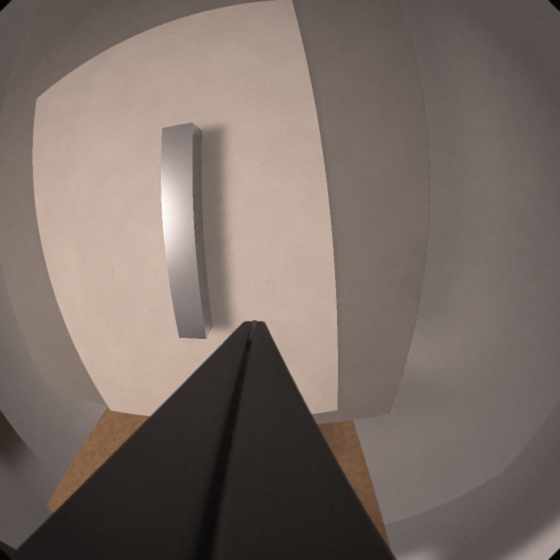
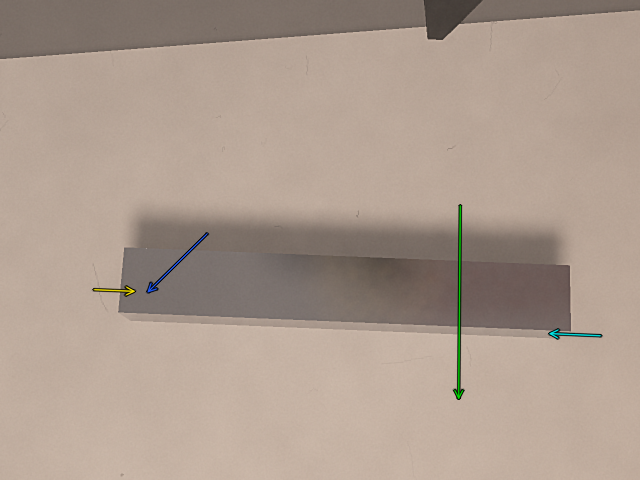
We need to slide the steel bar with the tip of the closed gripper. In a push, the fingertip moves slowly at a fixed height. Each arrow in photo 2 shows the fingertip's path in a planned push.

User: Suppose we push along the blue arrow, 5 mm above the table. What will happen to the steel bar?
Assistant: It slides, and turns counterclockwise by about 10° (seen from above).
